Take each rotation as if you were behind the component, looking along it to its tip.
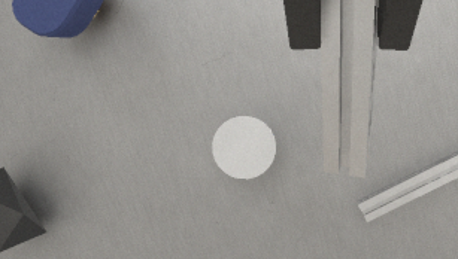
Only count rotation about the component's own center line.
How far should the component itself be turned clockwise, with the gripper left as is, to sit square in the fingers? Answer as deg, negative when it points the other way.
-11
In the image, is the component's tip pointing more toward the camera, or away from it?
Away
